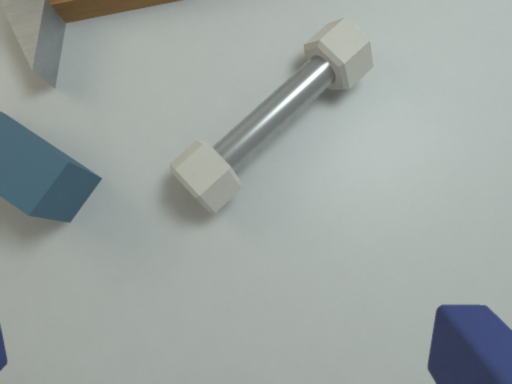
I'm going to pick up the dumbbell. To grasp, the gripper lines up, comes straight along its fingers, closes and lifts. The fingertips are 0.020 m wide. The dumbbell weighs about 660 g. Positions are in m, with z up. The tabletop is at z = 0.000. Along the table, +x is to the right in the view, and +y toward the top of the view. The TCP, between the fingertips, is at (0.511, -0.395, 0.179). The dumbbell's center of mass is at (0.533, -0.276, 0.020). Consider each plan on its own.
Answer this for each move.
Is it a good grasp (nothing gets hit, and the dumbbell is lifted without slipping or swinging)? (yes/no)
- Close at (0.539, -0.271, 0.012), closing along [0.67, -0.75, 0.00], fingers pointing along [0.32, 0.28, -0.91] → yes
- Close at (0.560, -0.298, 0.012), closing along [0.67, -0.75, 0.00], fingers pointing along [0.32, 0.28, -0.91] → yes
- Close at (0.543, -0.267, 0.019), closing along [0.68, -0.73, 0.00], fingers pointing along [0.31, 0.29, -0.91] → yes
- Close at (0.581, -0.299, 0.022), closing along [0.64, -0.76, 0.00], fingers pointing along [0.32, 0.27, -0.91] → no
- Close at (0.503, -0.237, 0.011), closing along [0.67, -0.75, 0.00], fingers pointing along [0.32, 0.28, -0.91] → no
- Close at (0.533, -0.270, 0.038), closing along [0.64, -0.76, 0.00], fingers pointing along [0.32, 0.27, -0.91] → no
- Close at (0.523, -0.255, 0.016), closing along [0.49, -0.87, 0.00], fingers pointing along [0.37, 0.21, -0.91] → yes
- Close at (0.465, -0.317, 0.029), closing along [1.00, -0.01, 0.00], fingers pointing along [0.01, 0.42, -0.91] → no
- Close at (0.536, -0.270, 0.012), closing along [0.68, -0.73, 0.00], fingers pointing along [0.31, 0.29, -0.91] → yes
